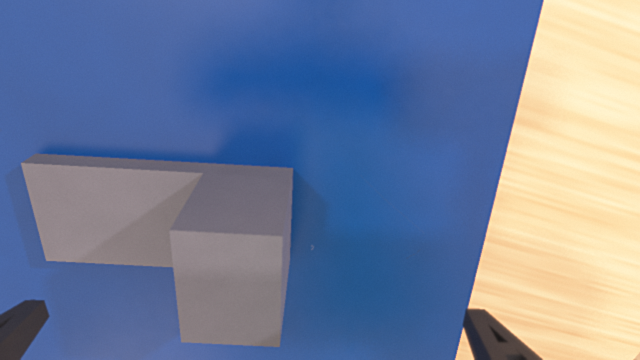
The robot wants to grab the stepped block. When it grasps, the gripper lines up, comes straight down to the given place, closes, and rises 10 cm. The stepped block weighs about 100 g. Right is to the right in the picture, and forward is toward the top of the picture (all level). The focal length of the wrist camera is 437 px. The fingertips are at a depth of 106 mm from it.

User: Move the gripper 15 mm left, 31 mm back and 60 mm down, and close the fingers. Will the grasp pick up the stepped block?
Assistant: Yes
